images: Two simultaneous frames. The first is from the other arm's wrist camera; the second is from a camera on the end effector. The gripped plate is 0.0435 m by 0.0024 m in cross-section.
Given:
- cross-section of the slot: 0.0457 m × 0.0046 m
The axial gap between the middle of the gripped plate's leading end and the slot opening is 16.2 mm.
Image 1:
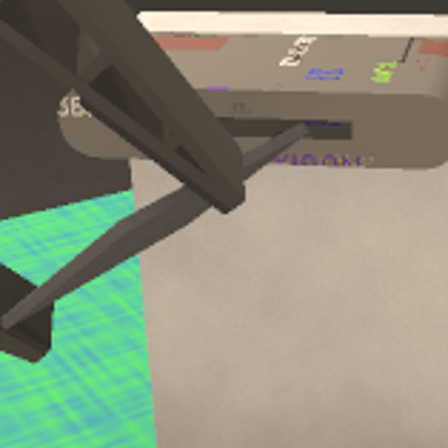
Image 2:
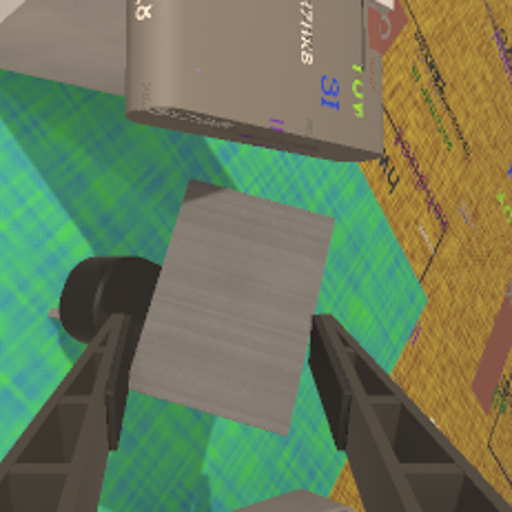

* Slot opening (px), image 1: [254, 127]
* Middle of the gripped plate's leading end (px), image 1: [243, 175]
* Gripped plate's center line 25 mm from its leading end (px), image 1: [175, 213]
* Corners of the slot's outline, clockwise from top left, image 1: [159, 115], [352, 121], [352, 140], [161, 134]
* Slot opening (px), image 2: [274, 140]
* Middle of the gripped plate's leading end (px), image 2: [261, 199]
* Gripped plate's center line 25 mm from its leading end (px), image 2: [240, 280]
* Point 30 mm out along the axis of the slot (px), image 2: [275, 245]
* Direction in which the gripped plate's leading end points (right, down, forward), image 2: [0.27, -0.91, 0.30]
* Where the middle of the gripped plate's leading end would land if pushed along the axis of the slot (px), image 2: [261, 144]
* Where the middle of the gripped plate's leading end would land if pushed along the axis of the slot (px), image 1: [258, 151]
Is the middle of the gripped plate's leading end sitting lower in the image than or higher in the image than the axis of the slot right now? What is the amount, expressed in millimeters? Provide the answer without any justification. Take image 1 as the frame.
5.7 mm lower
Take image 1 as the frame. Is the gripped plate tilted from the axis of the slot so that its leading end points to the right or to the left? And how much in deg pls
21 degrees right
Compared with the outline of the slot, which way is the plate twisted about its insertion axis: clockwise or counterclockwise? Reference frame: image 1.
It's twisted counterclockwise.
